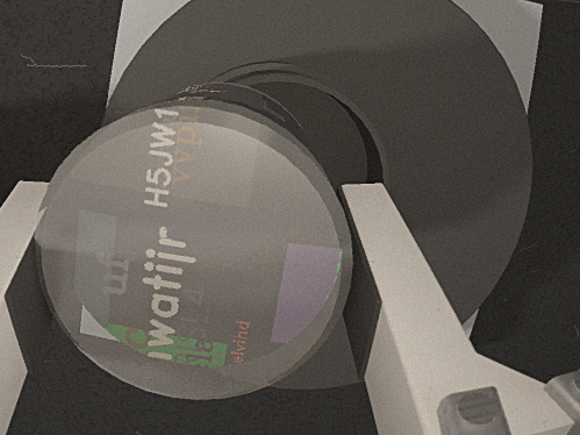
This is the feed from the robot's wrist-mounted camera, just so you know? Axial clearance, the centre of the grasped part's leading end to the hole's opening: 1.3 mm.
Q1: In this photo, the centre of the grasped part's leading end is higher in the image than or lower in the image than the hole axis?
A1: Higher
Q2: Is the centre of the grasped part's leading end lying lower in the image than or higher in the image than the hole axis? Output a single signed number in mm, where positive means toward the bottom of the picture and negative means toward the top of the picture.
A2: -4.0
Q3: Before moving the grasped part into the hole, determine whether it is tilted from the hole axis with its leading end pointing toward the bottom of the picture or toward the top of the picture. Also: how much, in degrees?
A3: 0 degrees
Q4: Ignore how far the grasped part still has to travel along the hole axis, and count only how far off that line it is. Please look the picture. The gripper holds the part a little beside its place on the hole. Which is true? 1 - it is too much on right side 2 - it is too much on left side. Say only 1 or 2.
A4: 2
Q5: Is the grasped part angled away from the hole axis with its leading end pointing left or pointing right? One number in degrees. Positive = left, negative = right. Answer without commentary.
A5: -3
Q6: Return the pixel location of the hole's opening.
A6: (276, 190)
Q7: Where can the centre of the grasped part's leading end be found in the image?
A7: (219, 177)
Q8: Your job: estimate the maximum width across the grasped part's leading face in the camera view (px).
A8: 175 px
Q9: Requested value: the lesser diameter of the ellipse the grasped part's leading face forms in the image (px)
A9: 168 px
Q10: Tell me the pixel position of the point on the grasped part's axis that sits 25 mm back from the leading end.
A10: (210, 203)
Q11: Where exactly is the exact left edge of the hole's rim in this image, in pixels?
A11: (167, 190)
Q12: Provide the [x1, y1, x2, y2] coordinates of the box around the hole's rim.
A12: [167, 81, 383, 289]
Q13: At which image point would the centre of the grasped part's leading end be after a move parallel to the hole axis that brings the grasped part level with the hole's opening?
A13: (219, 176)
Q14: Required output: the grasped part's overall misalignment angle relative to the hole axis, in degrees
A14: 3 degrees
